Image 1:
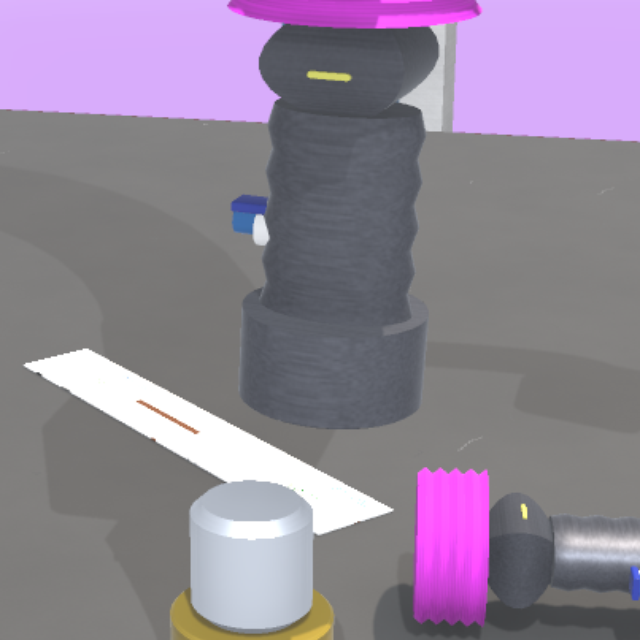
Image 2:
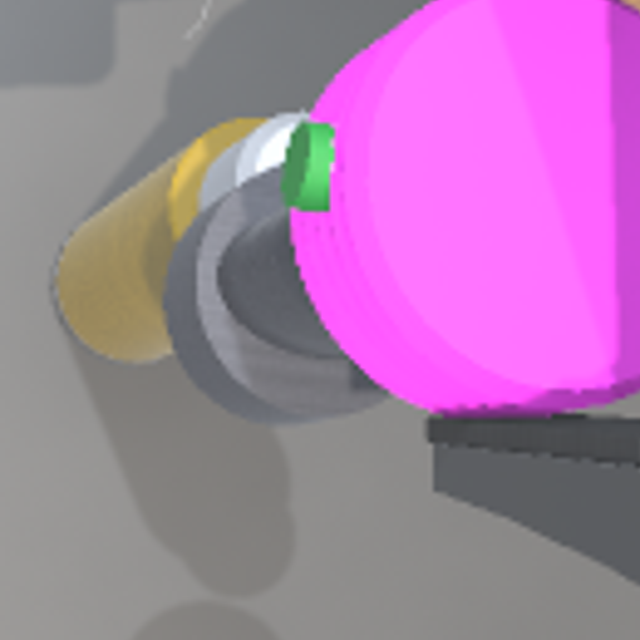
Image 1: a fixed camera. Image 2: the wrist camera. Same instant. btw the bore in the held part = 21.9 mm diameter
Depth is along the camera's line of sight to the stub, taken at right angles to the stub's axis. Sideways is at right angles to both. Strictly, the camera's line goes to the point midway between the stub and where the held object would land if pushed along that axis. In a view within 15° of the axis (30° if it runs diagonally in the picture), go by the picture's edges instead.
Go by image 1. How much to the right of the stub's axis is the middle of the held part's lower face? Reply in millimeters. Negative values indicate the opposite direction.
12.8
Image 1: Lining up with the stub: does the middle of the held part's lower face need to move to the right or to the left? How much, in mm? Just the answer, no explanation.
Left, 12.8 mm
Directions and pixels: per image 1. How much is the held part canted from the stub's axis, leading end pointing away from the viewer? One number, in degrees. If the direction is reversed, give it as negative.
0
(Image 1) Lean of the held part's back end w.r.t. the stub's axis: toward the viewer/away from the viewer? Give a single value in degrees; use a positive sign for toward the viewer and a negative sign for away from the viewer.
0
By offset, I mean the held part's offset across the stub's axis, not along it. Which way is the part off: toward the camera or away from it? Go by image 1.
Away from the camera, 16.1 mm.
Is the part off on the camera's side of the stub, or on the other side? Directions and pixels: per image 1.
the other side
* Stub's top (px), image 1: (251, 500)
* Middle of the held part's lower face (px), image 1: (329, 395)
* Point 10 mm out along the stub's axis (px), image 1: (251, 445)
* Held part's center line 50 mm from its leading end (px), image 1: (347, 104)
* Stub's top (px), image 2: (312, 182)
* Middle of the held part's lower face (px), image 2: (281, 303)
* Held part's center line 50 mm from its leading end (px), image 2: (427, 241)
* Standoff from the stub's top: 12.4 mm
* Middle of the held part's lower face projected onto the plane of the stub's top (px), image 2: (250, 317)
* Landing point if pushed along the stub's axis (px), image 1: (328, 462)
